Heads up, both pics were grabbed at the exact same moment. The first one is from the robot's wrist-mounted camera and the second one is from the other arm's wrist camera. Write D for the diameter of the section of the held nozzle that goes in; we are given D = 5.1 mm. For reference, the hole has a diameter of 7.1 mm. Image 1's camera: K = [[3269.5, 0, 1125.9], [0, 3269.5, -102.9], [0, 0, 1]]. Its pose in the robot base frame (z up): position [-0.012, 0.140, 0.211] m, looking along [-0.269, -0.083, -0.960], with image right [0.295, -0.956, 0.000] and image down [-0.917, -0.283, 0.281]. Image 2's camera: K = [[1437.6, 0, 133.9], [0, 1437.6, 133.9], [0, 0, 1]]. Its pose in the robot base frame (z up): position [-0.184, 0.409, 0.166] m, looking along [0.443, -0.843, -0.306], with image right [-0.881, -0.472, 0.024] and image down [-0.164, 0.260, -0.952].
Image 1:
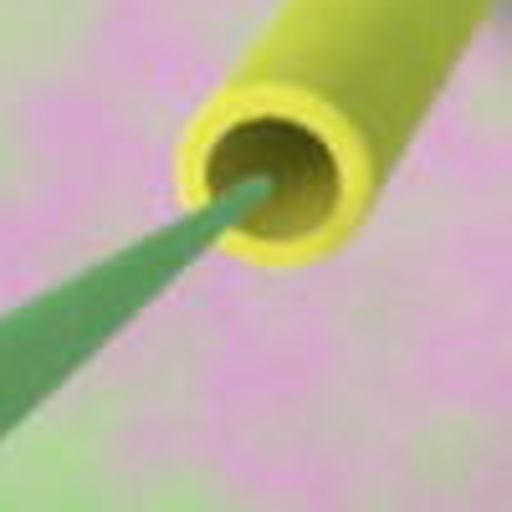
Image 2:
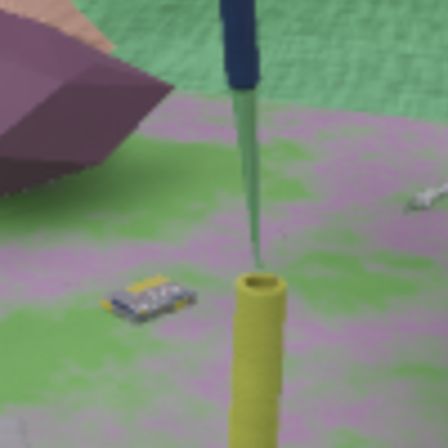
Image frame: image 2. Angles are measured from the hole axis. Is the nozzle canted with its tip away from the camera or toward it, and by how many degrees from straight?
Tip away from the camera, 5.4°
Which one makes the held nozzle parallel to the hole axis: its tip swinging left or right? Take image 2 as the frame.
left
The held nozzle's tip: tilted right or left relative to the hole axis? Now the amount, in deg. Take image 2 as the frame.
right, 6.7°
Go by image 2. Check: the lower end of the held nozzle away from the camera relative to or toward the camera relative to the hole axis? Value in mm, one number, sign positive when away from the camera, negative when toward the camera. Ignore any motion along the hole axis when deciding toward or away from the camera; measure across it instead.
0.3
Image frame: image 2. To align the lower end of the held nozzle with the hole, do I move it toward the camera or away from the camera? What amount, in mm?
toward, 0.3 mm
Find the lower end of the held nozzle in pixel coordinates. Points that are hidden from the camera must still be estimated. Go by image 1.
[262, 184]
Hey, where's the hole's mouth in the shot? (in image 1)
[272, 179]
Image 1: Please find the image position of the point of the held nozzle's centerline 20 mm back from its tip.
[103, 298]
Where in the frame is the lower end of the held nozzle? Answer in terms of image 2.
[258, 268]
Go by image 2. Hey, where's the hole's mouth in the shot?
[261, 281]
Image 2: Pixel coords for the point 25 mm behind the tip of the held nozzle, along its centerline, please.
[249, 153]
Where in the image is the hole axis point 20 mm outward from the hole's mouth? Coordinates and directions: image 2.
[266, 187]
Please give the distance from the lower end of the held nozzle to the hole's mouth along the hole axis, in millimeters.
2.7 mm
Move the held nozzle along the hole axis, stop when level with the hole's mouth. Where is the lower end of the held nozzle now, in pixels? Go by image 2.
[257, 281]
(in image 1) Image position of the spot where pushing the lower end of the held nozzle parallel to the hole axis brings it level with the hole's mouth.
[275, 165]
